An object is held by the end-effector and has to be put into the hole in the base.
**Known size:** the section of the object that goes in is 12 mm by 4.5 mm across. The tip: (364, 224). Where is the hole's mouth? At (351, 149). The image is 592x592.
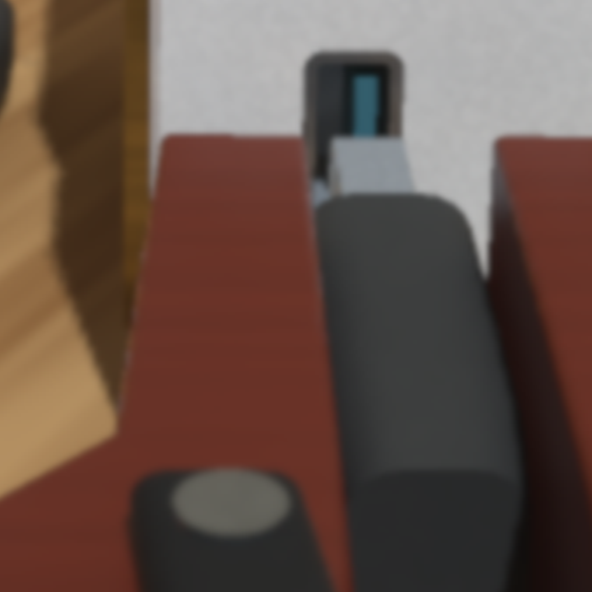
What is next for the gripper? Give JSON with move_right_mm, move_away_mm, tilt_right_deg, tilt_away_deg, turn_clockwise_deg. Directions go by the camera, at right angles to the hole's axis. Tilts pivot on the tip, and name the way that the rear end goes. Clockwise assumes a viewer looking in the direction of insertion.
{"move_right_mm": 0.0, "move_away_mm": -0.1, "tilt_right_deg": 0, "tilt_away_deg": 0, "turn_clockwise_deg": 0}
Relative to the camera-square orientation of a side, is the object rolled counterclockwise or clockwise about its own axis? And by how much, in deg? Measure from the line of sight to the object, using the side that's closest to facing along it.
11° clockwise
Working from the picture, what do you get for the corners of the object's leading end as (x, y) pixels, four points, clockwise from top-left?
(330, 135), (404, 135), (397, 311), (325, 311)
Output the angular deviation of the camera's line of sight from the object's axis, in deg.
27
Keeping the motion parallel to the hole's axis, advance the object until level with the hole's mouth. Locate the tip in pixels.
(352, 150)
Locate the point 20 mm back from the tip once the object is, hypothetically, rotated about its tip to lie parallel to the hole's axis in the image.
(392, 393)
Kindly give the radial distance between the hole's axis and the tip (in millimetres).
0
